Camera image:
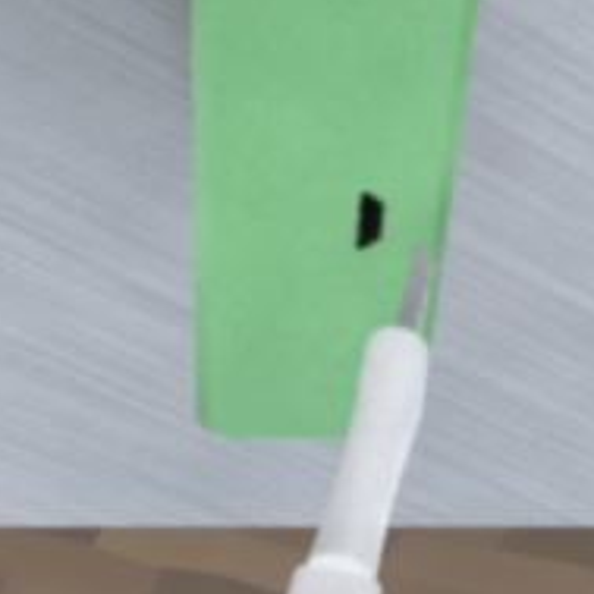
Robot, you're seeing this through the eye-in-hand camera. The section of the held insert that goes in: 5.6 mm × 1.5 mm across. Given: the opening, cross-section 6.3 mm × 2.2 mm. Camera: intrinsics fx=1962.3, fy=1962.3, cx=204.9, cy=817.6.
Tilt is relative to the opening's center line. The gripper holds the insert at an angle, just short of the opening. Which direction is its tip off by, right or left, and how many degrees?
Right, 14 degrees
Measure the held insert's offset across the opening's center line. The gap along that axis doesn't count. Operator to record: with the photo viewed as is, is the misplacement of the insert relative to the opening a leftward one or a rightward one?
Rightward
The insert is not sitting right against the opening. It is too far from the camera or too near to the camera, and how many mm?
Too near to the camera, by 5 mm.
